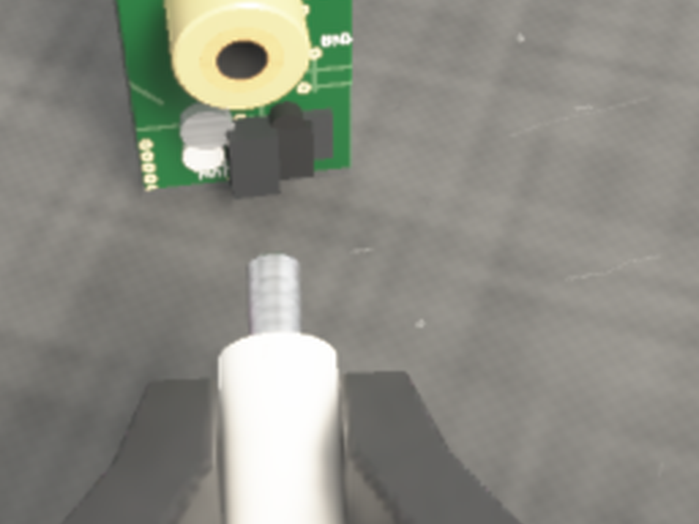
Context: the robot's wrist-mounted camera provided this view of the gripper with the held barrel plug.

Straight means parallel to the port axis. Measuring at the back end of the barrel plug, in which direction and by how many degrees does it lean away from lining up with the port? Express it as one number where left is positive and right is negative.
+6.0°

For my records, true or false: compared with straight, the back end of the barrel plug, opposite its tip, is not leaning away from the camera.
False

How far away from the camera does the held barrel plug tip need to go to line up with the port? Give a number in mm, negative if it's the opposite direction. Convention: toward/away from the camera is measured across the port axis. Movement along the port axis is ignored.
-1

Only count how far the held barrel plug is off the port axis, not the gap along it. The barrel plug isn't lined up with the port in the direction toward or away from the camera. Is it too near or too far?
Too far
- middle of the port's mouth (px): (242, 60)
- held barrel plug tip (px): (273, 261)
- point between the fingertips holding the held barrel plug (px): (280, 439)
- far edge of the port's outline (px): (245, 80)
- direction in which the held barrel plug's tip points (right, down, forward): [-0.04, -0.90, 0.43]
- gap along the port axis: 29 mm
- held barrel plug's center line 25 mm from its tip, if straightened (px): (307, 470)
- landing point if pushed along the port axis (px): (241, 64)
